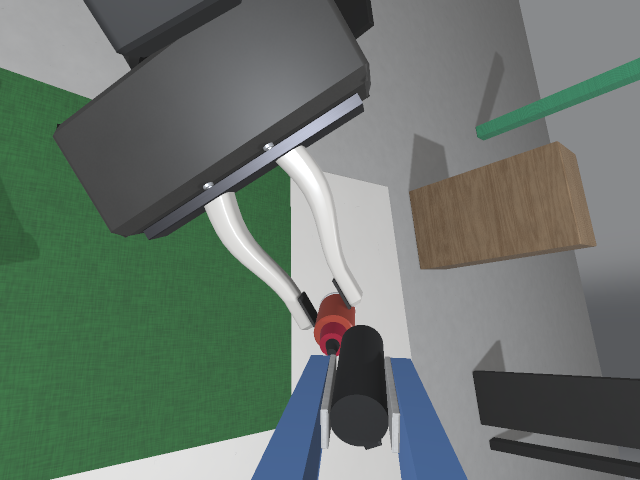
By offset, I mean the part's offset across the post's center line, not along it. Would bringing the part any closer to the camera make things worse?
Yes
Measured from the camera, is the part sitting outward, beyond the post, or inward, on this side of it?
Inward
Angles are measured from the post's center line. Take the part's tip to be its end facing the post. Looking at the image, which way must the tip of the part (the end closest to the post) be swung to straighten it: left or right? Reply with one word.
left
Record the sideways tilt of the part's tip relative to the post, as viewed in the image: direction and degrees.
Right, 2°
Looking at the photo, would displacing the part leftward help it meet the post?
Yes
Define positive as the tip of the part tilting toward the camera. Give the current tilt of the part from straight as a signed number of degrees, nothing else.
-2
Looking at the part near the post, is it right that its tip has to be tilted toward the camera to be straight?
Yes
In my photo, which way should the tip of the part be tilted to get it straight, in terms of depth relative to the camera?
Toward the camera
